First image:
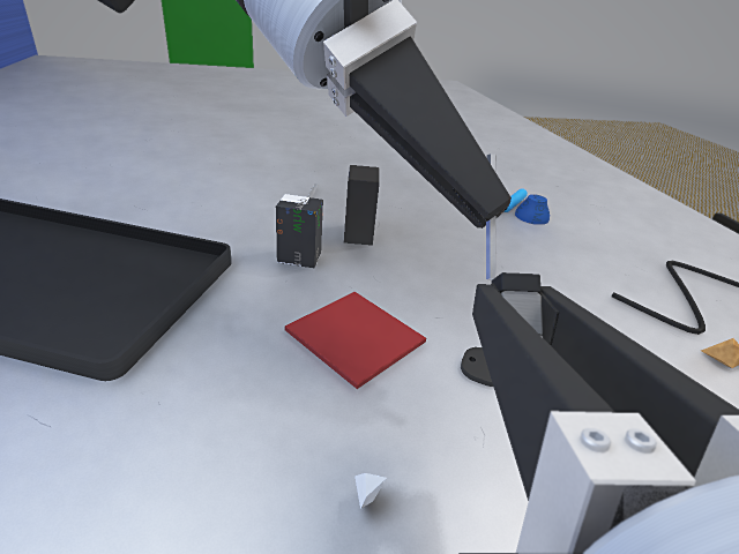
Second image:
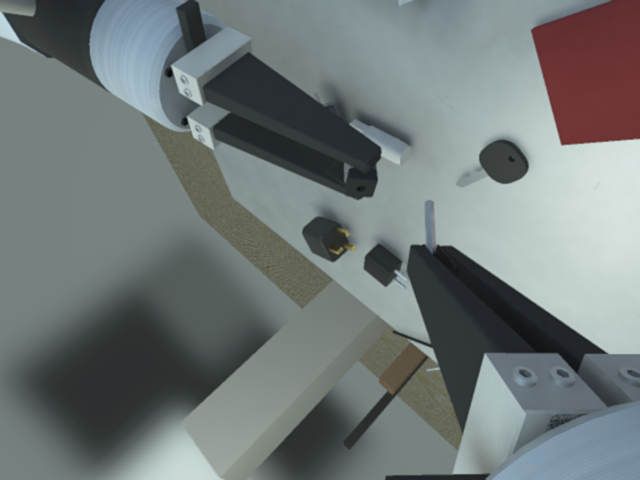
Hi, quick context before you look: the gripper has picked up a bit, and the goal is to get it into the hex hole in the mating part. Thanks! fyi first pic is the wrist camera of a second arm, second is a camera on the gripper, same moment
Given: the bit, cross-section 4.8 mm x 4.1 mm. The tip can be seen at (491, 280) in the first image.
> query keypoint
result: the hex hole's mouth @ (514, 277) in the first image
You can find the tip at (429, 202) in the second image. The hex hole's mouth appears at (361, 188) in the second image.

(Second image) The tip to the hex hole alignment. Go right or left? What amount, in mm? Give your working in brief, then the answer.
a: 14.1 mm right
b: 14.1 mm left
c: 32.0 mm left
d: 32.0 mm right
Tip at (429, 202), hex hole at (361, 188)
Gap along the axis ≈ 6.4 mm
Pushed straight in, it lands at (427, 191)
Its miss has a component of 65.0 px right
Scale that way ≈ 2.03 px/mm
Offset = 65.0 / 2.03 = 32.0 mm
Answer: c

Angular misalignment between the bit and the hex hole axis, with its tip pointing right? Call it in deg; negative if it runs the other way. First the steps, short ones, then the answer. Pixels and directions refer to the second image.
Tip at (429, 202)
20 mm back along its center line: (430, 236)
If it were straight, that would be at (435, 237)
The difference has a component of 4.8 px left
At about 2.19 px/mm, that's 4.8 / 2.19 = 2.2 mm
Its tail end leans asin(2.2 / 20) = 6° that way, so its tip points right
Answer: +6

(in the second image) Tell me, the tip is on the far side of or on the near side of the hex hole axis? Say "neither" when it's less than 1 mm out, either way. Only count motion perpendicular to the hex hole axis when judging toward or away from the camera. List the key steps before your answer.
The second image: tip at (429, 202), hex hole at (361, 188)
The first image: tip at (491, 280), hex hole at (514, 277)
Let g be the gap along the axis, d the offset away from the second image's camera, and s the offset to the right in the second image
s ≈ 32.0 mm
In the second image it looks 9.6 mm out along the axis: 0.81 g + 0.58 d - 0.06 s = 9.6
In the first image it looks -1.0 mm out along the axis: 0.97 g - 0.13 d - 0.18 s = -1.0
Solving: g = 6.4 mm, d = 11.0 mm
Answer: Far side

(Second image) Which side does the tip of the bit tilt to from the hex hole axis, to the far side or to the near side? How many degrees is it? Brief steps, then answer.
Tip at (429, 202)
20 mm back along its center line: (430, 236)
If it were straight, that would be at (435, 237)
The difference has a component of 0.9 px to the near side
At about 1.0 px/mm, that's 0.9 / 1.0 = 0.9 mm
Its tail end leans asin(0.9 / 20) = 3° that way, so its tip points to the far side
Answer: Far side, 3 degrees

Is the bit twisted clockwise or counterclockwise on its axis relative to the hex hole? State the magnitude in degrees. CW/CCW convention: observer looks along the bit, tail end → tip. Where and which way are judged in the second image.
Counterclockwise, 4 degrees
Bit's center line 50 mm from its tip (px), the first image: (491, 175)
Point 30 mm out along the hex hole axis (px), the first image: (512, 205)
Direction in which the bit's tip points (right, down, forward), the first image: [-0.03, 0.99, -0.11]
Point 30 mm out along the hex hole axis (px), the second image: (365, 241)
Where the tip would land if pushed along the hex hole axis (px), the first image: (491, 293)

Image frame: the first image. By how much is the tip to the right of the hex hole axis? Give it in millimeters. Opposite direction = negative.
-9.8

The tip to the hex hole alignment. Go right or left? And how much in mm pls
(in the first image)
Right, 9.8 mm

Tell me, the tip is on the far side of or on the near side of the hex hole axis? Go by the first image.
Far side

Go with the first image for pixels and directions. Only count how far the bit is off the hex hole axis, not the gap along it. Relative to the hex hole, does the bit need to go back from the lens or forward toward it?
Forward toward the lens, 32.3 mm.

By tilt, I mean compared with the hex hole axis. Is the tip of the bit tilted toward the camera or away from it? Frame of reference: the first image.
away

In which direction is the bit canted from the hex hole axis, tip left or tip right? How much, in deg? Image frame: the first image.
Left, 1 degree
